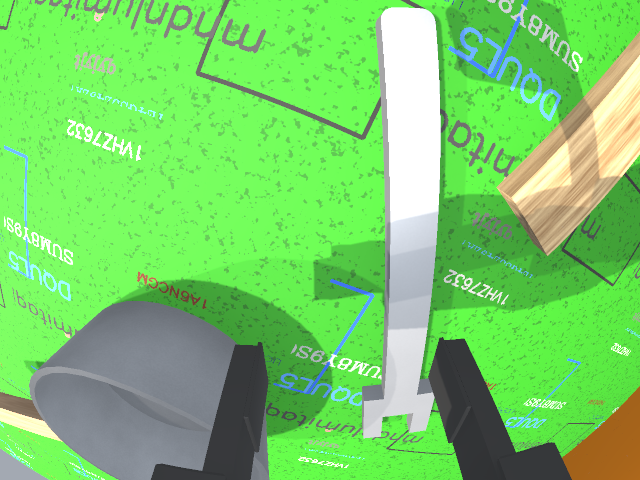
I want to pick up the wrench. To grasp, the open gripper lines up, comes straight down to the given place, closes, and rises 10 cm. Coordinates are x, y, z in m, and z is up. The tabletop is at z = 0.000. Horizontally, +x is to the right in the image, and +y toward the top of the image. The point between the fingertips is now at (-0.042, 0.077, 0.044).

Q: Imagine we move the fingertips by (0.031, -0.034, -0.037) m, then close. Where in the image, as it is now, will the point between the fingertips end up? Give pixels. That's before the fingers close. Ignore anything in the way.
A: (403, 352)

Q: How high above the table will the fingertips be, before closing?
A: 0.006 m

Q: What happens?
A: It's held firmly, and lifts cleanly.

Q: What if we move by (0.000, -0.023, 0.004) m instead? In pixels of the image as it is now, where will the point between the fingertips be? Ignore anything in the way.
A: (348, 410)

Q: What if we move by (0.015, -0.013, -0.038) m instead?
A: (376, 319)

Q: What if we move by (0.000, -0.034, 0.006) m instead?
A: (346, 430)
